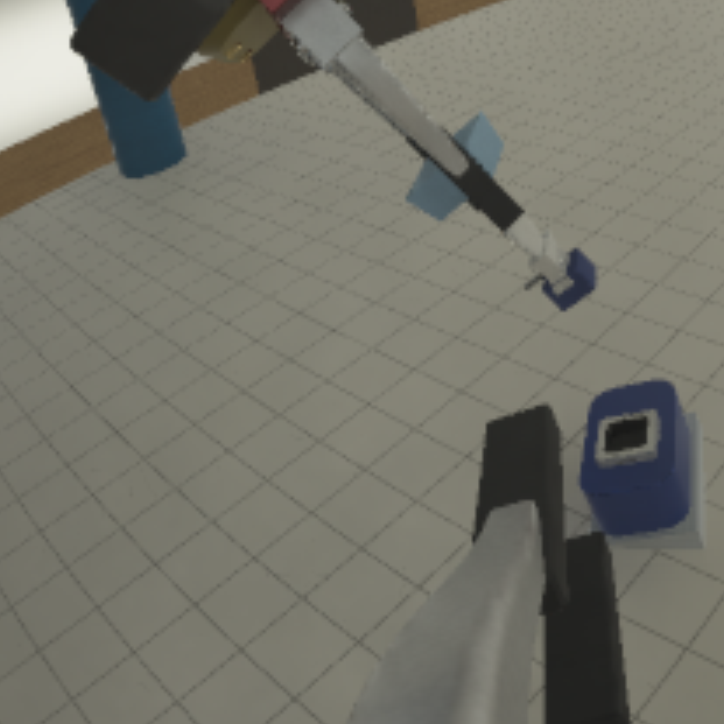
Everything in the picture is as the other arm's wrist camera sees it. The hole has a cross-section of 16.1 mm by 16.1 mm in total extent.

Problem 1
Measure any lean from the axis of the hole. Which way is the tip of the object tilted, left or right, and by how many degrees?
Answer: Right, 21.2 degrees
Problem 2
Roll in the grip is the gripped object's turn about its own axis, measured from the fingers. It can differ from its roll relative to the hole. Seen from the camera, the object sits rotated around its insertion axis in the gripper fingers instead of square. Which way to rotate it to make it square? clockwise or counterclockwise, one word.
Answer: counterclockwise
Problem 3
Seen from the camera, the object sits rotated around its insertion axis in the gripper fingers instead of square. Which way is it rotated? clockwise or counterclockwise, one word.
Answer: clockwise
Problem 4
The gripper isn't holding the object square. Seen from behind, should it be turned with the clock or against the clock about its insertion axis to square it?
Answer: It should be turned against the clock.
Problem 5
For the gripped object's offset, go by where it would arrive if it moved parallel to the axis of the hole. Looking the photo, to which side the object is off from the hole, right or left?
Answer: Right
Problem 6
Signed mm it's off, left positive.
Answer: -3.7 mm
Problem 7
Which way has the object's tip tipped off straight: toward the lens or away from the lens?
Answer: Toward the lens, by 5.7°.
